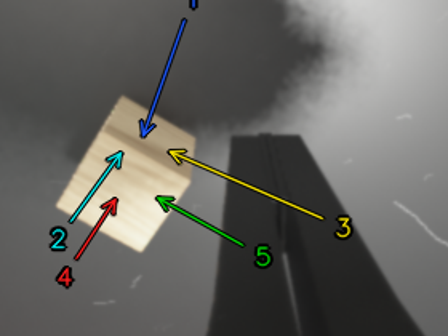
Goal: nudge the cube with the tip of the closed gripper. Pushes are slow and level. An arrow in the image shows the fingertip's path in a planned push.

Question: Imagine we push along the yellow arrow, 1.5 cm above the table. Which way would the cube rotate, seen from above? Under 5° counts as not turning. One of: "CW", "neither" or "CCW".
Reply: CCW
